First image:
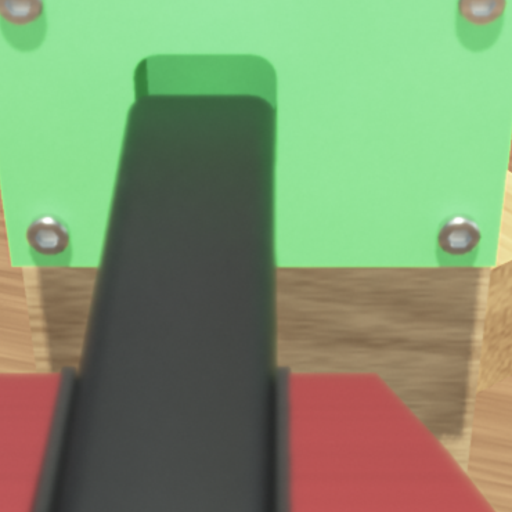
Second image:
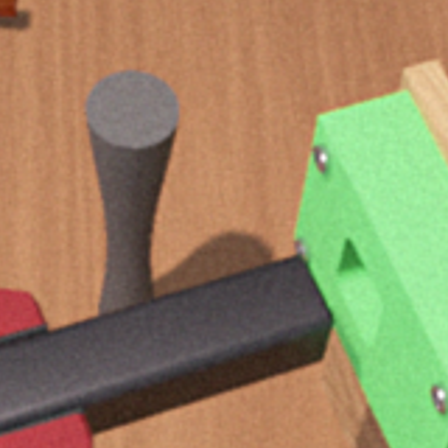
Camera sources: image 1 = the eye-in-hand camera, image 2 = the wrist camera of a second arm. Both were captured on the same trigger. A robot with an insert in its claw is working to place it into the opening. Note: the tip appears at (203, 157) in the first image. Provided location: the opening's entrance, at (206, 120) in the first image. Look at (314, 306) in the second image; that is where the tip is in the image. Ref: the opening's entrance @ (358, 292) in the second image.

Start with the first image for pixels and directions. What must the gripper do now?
It's lined up and straight, so guide it straight in.
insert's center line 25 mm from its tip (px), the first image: (193, 273)
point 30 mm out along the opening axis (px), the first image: (195, 250)
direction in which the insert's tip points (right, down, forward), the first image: [0.00, -0.62, 0.79]
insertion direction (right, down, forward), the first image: [0.00, -0.62, 0.79]
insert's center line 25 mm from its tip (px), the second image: (194, 345)
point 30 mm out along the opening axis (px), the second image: (215, 338)
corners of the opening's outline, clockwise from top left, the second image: (347, 230), (384, 306), (370, 352), (335, 279)
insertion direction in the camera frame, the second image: [0.92, -0.32, 0.21]
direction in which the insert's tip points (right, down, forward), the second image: [0.92, -0.32, 0.21]
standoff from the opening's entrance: 9.4 mm
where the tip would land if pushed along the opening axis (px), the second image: (358, 292)
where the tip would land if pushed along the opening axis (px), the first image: (206, 120)

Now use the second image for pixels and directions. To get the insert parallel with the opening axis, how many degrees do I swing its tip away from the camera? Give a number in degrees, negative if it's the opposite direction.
0
